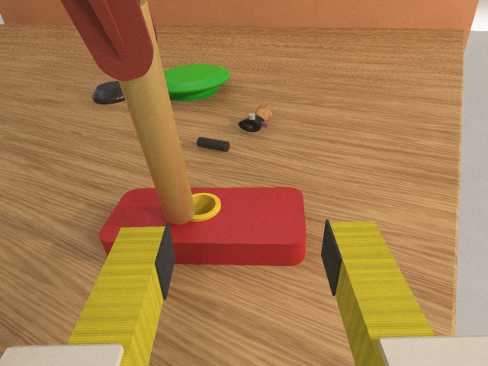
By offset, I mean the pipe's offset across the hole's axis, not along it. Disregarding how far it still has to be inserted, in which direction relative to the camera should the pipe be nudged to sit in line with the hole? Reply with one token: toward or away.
away
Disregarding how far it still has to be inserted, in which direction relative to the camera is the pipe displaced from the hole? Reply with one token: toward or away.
toward
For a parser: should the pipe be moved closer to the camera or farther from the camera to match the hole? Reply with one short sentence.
It should be moved farther from the camera.
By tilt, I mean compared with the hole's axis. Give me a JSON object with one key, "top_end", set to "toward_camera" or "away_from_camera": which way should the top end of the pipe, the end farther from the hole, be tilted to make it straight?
{"top_end": "away_from_camera"}
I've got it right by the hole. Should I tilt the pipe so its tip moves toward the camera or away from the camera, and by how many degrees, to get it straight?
Tip toward the camera, 11°
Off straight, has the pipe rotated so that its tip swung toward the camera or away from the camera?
Away from the camera
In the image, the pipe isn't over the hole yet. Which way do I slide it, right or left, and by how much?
Right, 13.4 mm
